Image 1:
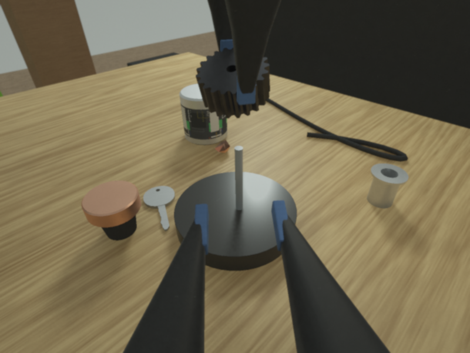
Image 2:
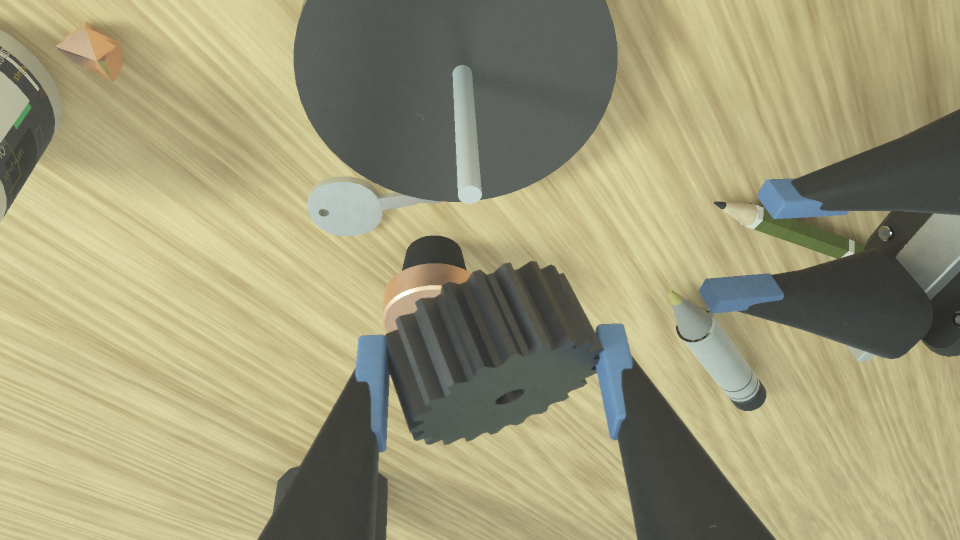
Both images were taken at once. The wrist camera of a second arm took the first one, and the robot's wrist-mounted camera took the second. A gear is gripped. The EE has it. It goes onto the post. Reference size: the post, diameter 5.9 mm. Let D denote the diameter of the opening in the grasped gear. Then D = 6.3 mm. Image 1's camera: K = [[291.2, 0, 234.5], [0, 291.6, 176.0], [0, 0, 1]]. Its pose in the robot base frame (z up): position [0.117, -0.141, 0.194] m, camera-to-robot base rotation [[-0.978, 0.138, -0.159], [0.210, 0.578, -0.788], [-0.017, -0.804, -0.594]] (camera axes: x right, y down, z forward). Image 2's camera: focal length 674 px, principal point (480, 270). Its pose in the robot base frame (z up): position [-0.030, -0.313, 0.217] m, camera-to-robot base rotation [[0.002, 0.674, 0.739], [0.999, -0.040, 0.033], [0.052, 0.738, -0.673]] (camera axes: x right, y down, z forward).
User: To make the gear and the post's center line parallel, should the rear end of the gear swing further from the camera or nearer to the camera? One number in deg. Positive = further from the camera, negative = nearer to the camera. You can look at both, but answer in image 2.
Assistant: -12
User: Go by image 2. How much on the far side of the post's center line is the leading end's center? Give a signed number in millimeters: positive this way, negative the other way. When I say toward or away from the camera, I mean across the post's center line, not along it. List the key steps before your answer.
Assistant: Image 2: leading end at (477, 320), post at (469, 195)
Image 1: leading end at (236, 93), post at (238, 148)
Let g be the gap along the axis, d the offset away from image 2's camera, and s the offset to the right in image 2
s ≈ -0.1 mm
In image 2 it looks 26.3 mm out along the axis: 0.66 g + 0.75 d = 26.3
In image 1 it looks 32.8 mm out along the axis: 0.86 g - 0.13 d - 0.5 s = 32.8
Solving: g = 38.3 mm, d = 1.4 mm
Answer: 1.4
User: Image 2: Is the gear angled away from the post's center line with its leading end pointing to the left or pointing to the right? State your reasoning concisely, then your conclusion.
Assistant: Leading end at (477, 320)
10 mm back along its center line: (495, 362)
If it were straight, that would be at (479, 360)
The difference has a component of 15.2 px to the right
At about 4.97 px/mm, that's 15.2 / 4.97 = 3.1 mm
Its rear end leans asin(3.1 / 10) = 18° that way, so its leading end points to the left
Answer: Left
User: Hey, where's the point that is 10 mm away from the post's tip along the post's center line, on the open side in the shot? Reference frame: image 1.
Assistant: (238, 135)
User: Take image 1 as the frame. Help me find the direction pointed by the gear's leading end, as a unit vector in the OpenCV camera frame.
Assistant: [0.13, 0.54, 0.83]
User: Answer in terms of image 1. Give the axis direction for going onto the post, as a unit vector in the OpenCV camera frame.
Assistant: [0.02, 0.80, 0.59]
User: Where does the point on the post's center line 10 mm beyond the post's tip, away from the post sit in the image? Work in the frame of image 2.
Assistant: (471, 223)
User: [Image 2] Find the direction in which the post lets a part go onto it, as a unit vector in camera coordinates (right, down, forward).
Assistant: [-0.05, -0.74, 0.67]
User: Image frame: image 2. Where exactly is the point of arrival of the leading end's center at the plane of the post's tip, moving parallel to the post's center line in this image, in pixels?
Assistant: (469, 198)
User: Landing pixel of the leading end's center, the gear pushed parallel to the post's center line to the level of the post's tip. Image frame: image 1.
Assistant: (236, 148)
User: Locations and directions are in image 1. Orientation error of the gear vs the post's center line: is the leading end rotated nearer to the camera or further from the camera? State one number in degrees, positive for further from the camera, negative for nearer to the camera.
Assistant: 20
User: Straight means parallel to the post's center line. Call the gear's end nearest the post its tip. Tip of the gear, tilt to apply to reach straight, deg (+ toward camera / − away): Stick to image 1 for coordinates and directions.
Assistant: 20°
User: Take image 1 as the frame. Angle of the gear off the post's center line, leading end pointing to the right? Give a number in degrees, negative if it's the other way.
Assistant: 7
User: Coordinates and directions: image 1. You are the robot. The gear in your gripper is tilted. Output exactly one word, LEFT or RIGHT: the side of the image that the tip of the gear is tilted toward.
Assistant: RIGHT
